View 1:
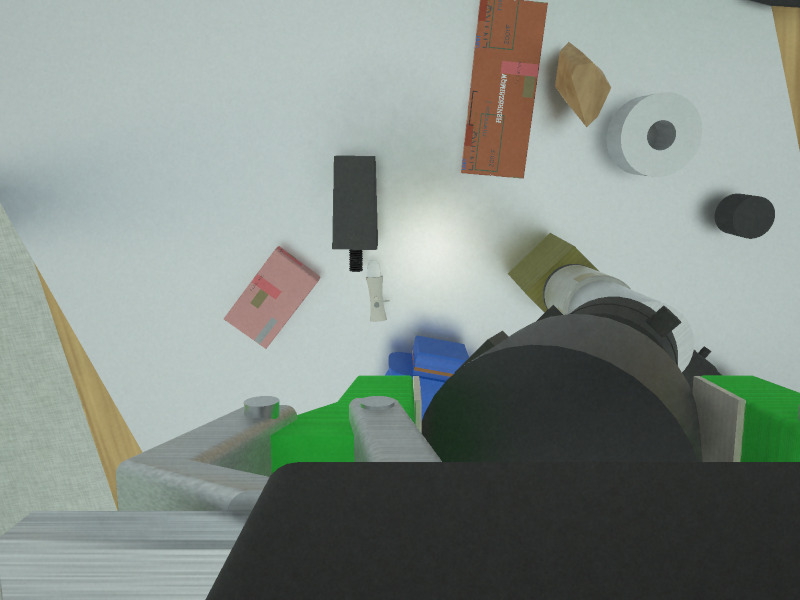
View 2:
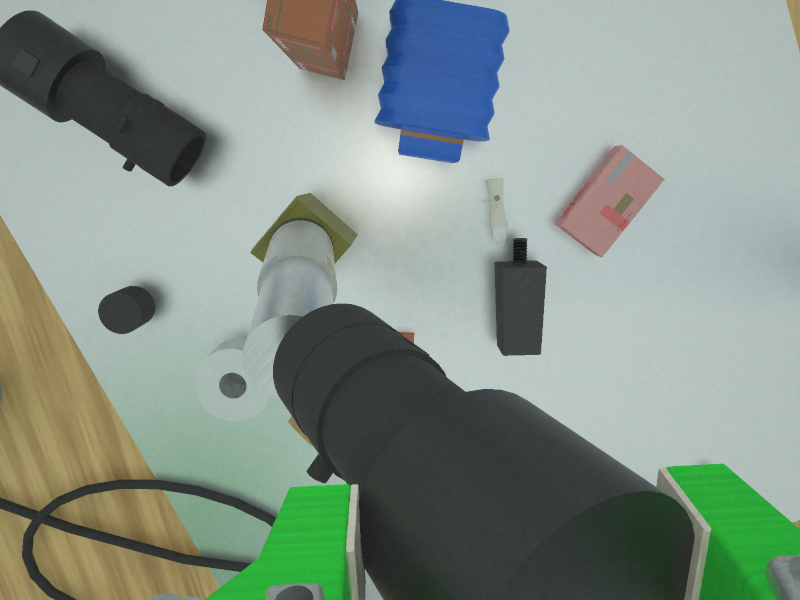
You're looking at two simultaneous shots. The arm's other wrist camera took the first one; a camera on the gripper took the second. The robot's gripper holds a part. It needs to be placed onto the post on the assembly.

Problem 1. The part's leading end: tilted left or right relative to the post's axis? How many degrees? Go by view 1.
Right, 19°
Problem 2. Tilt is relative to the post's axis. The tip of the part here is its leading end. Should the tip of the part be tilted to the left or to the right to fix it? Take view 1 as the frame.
The tip should be tilted to the left.
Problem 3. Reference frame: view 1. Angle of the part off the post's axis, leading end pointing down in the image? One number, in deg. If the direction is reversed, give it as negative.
0
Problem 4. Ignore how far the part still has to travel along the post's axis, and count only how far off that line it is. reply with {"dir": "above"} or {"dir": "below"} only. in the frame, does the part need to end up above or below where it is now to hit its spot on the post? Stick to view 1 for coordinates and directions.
{"dir": "above"}
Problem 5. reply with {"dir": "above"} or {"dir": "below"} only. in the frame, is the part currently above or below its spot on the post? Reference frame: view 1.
{"dir": "below"}
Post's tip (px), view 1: (648, 344)
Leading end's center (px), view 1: (613, 354)
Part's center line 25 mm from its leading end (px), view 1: (602, 374)
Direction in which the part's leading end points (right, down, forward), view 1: [0.43, -0.12, 0.89]
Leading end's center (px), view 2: (334, 363)
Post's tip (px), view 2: (291, 358)
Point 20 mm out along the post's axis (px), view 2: (287, 393)
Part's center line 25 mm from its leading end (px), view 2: (374, 404)
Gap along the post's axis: 8.1 mm
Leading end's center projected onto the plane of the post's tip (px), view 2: (333, 350)
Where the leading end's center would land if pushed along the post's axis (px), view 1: (606, 348)
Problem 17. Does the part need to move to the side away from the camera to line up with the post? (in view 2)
Yes
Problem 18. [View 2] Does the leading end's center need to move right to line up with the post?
No
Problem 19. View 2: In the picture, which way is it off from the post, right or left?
right
